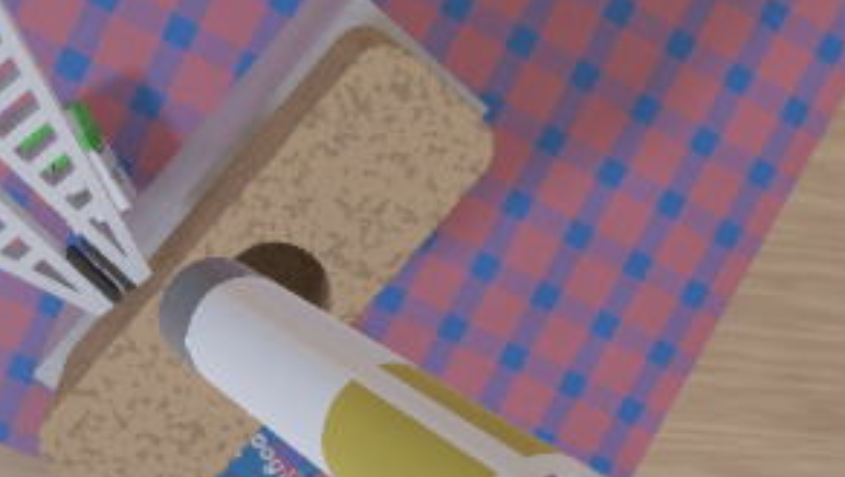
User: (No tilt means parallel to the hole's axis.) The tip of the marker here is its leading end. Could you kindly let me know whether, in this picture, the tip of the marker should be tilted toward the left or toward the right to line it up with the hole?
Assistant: The tip should be tilted toward the right.
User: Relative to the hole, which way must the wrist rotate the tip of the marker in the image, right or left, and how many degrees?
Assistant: Right, 21.3 degrees
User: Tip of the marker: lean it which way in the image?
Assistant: Right
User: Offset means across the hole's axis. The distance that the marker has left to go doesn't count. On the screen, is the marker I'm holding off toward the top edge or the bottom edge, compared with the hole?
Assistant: top
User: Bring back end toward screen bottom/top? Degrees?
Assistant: Toward screen top, 2.1°
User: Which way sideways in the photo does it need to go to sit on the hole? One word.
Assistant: right
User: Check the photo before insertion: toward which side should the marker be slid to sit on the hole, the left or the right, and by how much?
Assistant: The right, 11.1 mm
